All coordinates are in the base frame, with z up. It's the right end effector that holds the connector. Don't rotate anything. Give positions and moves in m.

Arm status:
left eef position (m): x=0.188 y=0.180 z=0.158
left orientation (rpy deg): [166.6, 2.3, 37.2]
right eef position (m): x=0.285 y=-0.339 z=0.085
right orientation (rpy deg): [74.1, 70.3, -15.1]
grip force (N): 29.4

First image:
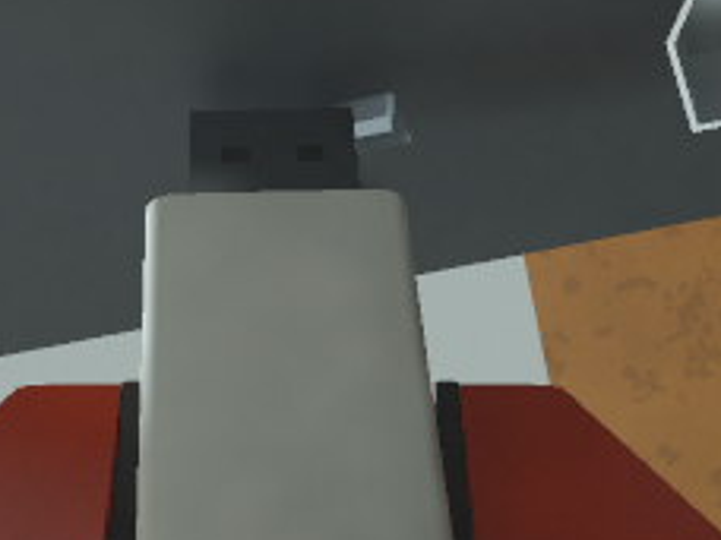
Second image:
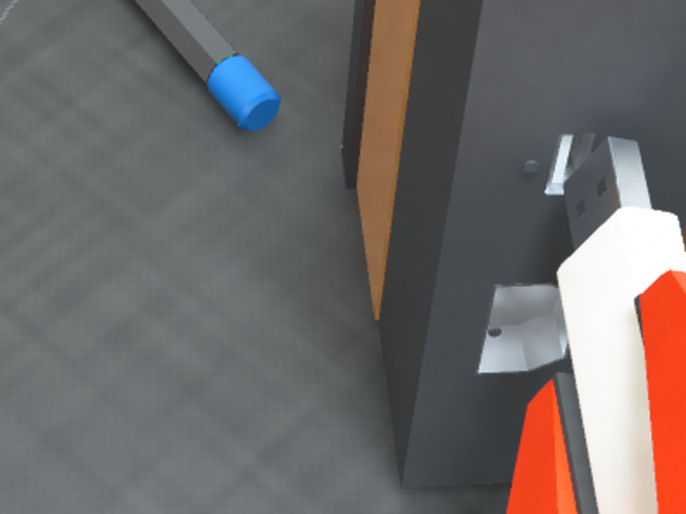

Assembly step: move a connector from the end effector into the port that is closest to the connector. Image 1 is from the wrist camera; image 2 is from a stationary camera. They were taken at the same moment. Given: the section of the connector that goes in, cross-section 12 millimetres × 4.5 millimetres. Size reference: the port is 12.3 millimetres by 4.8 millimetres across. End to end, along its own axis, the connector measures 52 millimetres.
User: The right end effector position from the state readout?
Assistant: x=0.285 y=-0.339 z=0.085
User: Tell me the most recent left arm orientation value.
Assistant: [166.6, 2.3, 37.2]
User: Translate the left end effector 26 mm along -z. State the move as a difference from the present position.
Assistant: x=0.000 y=0.000 z=-0.026
